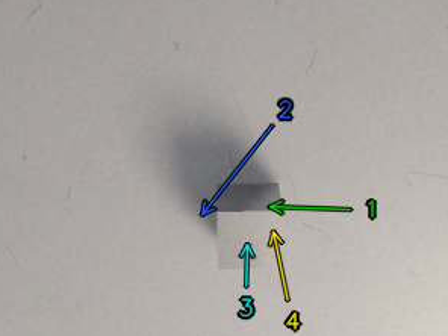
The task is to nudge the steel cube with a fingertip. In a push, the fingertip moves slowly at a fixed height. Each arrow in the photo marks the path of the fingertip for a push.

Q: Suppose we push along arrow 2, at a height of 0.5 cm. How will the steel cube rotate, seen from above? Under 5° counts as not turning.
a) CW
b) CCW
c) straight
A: b
